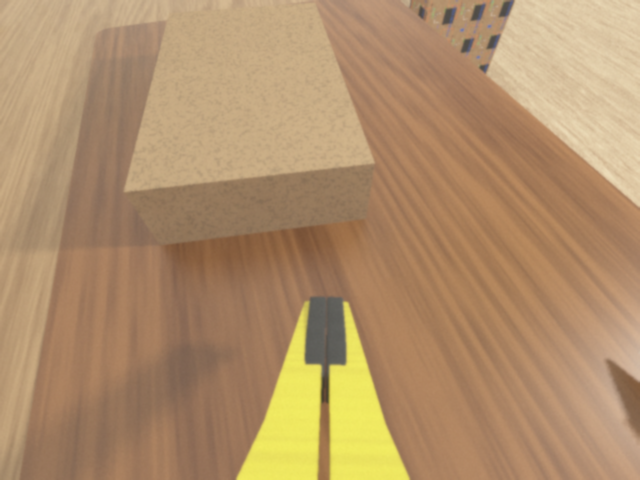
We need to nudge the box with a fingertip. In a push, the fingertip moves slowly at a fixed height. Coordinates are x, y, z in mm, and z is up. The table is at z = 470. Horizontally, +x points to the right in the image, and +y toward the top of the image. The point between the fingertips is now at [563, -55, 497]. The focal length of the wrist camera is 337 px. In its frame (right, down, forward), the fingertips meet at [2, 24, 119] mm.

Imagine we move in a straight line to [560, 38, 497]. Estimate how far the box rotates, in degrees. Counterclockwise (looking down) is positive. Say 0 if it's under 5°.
8

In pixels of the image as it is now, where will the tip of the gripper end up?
[317, 139]

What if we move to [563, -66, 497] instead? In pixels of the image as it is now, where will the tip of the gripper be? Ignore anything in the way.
[326, 338]

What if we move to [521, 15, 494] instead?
[236, 175]
